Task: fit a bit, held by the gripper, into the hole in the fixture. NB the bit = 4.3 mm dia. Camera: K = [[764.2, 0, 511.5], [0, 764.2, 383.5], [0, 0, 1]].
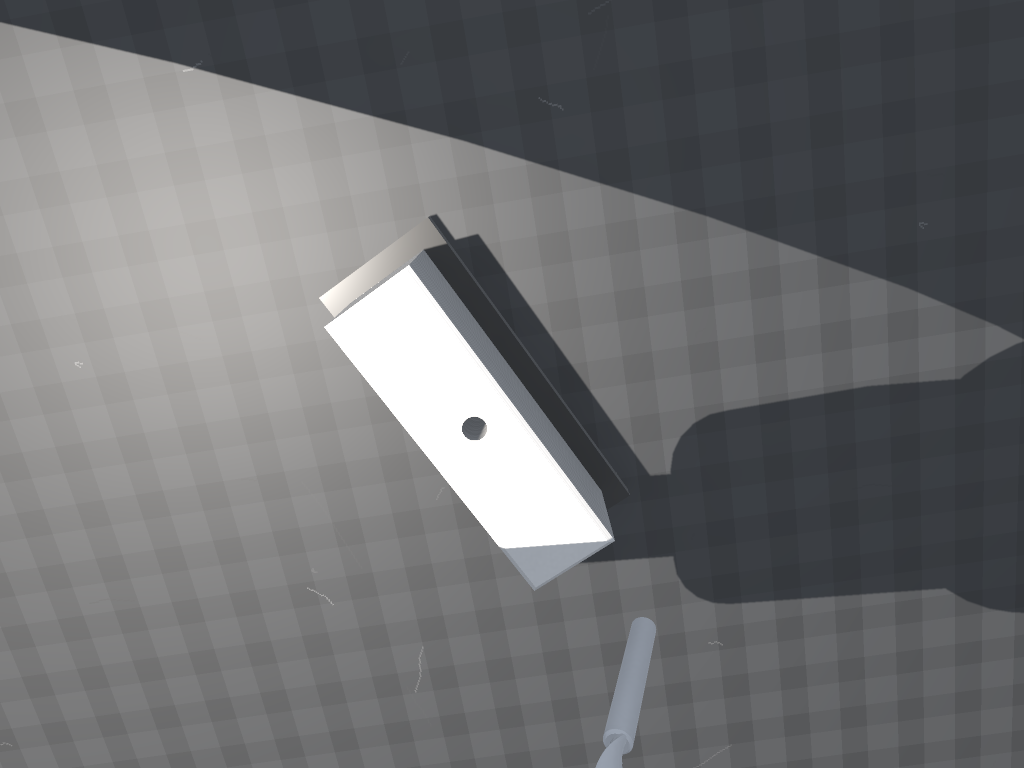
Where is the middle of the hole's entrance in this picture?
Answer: [474, 428]

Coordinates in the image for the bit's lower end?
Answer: [644, 626]

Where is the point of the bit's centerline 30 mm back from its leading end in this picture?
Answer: [616, 749]

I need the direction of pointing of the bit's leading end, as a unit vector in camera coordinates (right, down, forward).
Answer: [0.29, -0.29, 0.91]

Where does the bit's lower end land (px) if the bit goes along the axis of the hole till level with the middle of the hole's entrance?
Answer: [634, 592]

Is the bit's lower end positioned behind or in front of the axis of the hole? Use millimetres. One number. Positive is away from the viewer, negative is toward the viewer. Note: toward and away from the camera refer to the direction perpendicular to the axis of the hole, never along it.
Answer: 36.7

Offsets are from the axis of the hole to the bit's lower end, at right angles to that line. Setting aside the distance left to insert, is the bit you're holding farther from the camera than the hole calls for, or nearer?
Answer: Farther

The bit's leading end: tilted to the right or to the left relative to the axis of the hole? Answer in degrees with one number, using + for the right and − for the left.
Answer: 17

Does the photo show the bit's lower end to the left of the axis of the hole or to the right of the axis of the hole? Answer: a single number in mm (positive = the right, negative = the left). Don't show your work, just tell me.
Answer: 25.2

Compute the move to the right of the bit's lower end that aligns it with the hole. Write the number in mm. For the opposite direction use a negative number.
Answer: -25.2
